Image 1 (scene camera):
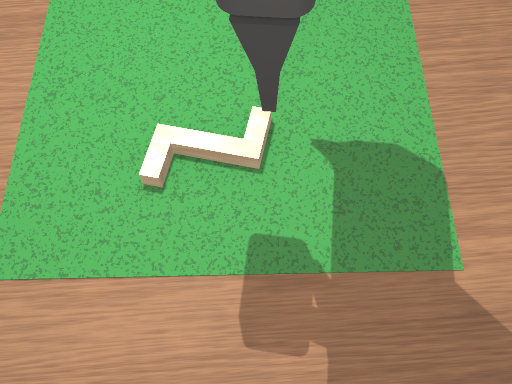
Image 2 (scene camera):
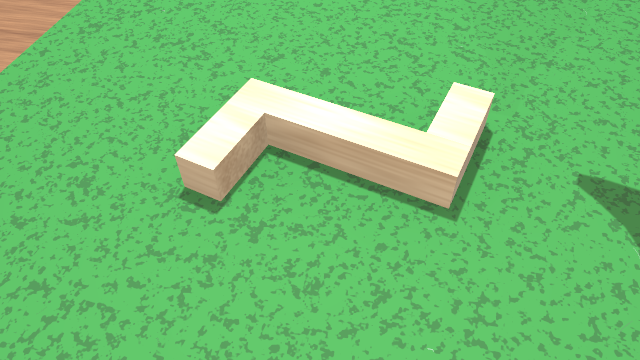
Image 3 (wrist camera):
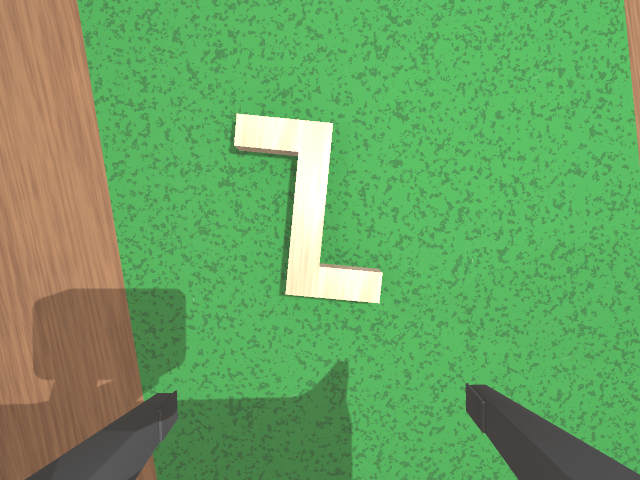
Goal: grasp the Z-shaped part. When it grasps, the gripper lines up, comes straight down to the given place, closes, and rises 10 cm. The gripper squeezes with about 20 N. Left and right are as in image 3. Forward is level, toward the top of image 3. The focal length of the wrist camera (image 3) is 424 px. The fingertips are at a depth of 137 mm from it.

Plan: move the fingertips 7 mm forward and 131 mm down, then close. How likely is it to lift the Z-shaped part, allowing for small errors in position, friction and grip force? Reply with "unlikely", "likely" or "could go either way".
unlikely
